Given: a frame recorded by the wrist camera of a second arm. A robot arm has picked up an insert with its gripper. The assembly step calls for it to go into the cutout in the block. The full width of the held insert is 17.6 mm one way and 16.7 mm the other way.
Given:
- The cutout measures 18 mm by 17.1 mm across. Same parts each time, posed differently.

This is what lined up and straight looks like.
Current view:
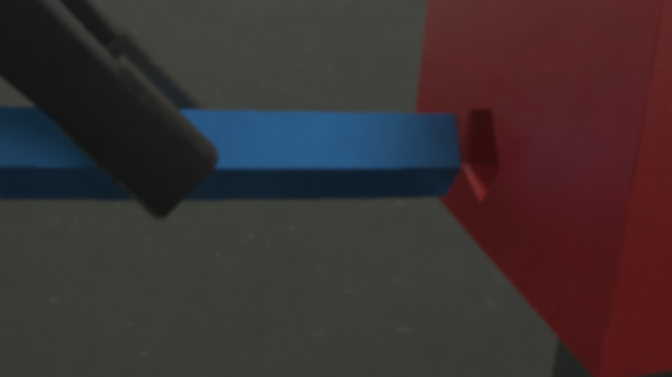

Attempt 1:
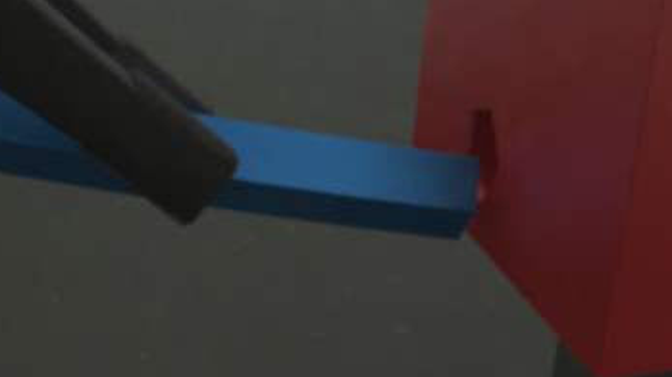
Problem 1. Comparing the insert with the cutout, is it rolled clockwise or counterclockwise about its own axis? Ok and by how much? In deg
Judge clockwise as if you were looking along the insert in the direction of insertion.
0°
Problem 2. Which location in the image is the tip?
(466, 194)
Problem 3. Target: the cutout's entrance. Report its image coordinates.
(480, 150)
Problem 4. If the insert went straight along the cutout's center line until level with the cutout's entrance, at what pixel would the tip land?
(486, 194)

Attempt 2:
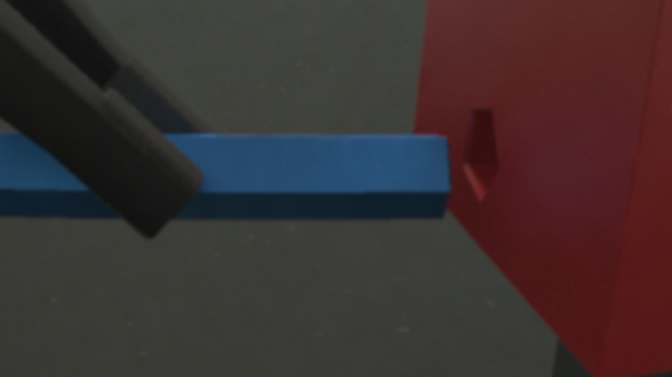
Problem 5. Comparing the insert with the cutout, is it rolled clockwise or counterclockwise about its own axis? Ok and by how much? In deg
1° clockwise
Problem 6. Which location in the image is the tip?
(444, 173)
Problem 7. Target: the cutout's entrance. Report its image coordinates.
(480, 150)
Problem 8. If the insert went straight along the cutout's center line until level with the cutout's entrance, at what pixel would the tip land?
(477, 172)
